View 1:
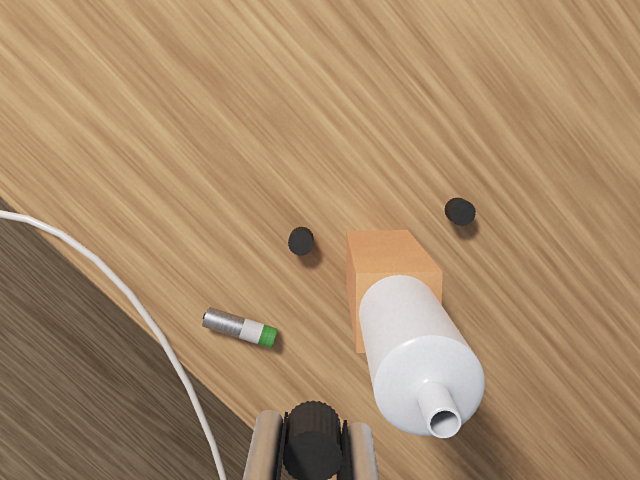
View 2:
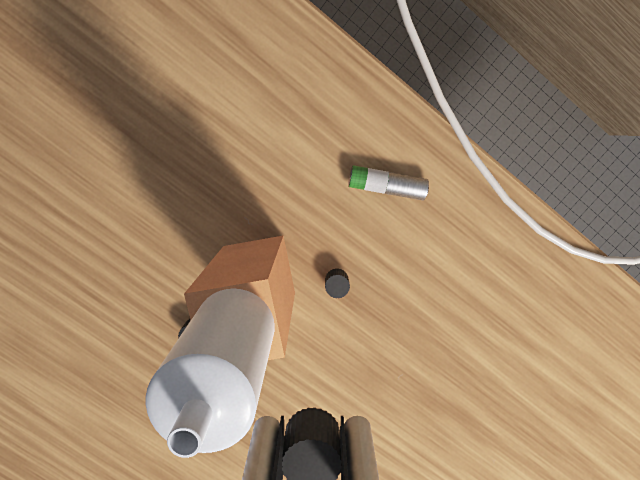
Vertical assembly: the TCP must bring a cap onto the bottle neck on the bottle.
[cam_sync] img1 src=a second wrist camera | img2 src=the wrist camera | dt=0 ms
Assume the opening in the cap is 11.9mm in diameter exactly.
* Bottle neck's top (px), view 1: [444, 423]
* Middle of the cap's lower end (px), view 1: [313, 425]
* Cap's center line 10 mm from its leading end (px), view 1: [312, 445]
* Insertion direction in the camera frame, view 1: [0.00, -0.23, 0.97]
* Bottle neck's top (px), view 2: [184, 443]
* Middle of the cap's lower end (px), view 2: [312, 431]
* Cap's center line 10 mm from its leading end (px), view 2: [311, 452]
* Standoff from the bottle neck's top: 2.2 mm
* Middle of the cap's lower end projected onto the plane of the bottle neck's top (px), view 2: [312, 427]
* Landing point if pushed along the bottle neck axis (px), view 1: [313, 420]

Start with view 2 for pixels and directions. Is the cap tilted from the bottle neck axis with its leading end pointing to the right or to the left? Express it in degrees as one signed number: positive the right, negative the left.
-0.1

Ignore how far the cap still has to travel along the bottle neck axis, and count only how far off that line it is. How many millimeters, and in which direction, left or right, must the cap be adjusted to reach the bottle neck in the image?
37.5 mm, left

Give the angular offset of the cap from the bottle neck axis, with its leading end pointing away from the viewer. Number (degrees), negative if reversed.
-0.5

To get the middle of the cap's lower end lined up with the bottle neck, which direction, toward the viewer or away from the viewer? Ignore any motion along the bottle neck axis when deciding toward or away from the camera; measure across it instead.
Away

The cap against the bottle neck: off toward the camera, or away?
toward the camera
